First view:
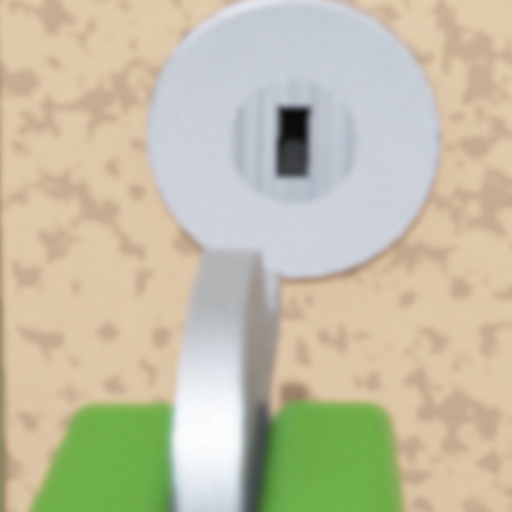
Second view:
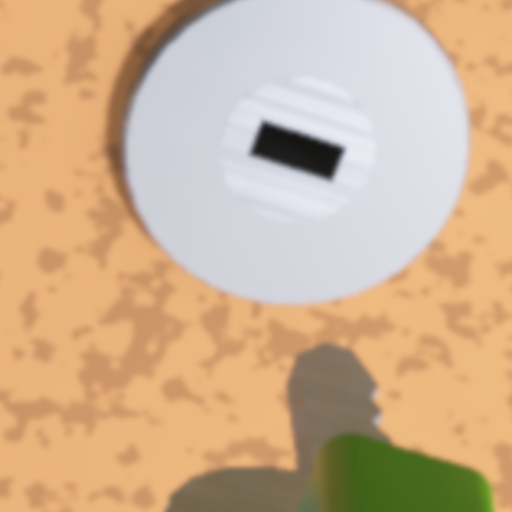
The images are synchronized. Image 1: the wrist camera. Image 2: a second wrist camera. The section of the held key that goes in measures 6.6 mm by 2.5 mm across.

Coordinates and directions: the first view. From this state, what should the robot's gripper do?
Turn the held key 3° clockwise, as seen from its rear end. Then push it straight in.
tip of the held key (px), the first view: (266, 282)
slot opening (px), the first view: (292, 141)
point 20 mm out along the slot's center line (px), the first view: (279, 210)
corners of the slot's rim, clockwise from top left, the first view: (276, 104), (311, 105), (309, 179), (274, 177)
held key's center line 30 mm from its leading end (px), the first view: (235, 444)
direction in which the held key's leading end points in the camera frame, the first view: [0.01, -0.33, 0.94]
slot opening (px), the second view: (297, 150)
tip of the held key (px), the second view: (333, 361)
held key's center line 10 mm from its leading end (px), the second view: (344, 429)
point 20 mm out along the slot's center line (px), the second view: (315, 255)
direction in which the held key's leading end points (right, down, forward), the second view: [-0.06, -0.47, 0.88]
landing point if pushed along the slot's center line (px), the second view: (297, 150)
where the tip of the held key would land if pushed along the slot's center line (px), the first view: (292, 141)
